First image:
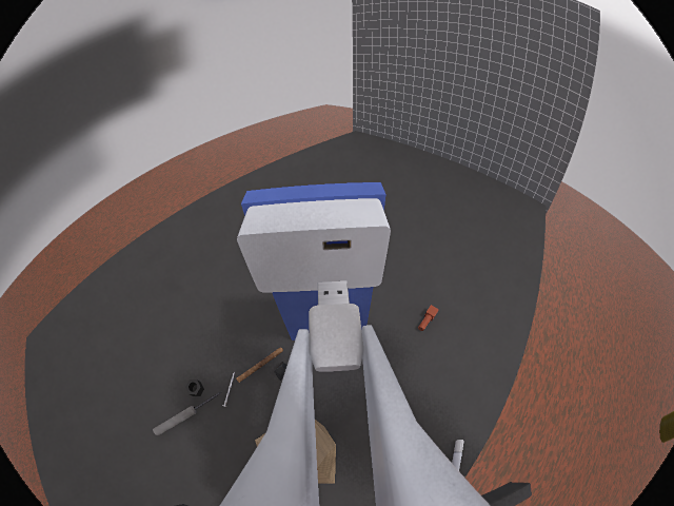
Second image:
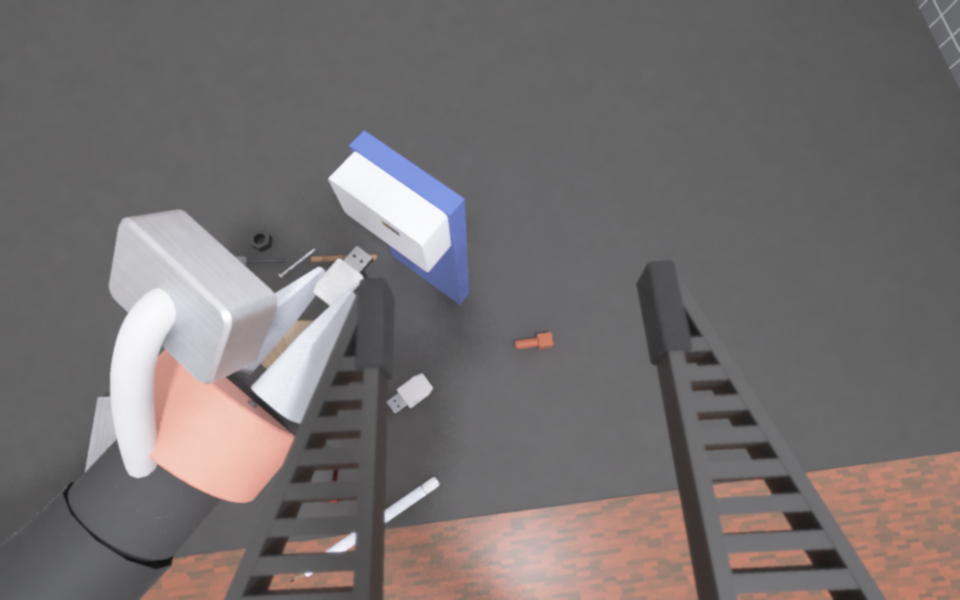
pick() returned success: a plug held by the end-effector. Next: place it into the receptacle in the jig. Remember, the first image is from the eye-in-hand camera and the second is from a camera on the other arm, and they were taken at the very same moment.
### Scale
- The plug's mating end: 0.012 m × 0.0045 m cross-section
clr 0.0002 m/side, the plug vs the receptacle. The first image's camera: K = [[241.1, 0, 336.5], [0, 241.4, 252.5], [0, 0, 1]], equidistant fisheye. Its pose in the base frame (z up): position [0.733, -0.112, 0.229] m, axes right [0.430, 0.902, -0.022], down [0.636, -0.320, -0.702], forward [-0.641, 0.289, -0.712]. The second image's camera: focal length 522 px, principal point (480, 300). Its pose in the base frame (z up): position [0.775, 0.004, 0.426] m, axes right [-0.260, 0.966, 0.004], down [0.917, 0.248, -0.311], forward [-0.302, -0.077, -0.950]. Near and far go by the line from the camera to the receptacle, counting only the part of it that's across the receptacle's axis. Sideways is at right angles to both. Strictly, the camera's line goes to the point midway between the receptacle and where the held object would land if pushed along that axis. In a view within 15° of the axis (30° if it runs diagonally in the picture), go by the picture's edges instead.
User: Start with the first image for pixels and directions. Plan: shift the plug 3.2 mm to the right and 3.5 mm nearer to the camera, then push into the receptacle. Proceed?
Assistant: Yes. It's already straight, so go ahead.
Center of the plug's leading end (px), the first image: (332, 284)
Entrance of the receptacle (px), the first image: (337, 244)
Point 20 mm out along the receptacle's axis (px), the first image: (340, 279)
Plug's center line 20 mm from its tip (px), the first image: (335, 327)
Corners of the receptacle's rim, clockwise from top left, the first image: (323, 241), (350, 240), (350, 248), (324, 249)
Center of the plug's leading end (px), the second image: (365, 252)
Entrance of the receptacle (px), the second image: (390, 228)
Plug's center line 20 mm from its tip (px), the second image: (342, 278)
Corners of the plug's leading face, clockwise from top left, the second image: (356, 245), (372, 257), (373, 260), (358, 248)
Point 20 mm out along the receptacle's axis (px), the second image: (368, 253)
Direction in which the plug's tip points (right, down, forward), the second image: [0.60, -0.76, 0.25]
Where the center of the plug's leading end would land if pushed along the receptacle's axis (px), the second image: (387, 228)
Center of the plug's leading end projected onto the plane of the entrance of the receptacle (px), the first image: (330, 250)
